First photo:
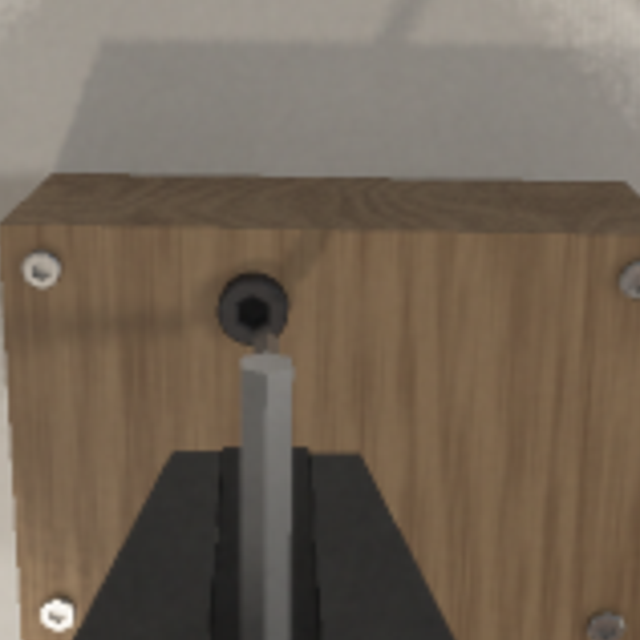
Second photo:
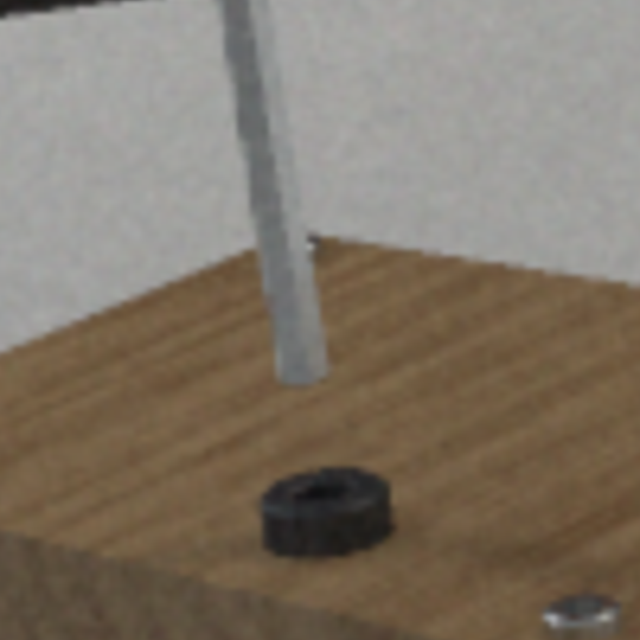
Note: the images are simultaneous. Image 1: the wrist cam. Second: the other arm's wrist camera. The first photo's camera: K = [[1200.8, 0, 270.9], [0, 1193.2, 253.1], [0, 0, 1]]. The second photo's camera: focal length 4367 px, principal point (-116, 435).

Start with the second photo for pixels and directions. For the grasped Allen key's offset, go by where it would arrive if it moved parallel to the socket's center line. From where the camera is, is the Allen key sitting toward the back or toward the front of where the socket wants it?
back
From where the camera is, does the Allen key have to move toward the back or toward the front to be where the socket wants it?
front
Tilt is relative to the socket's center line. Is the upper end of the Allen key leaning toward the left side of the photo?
Yes
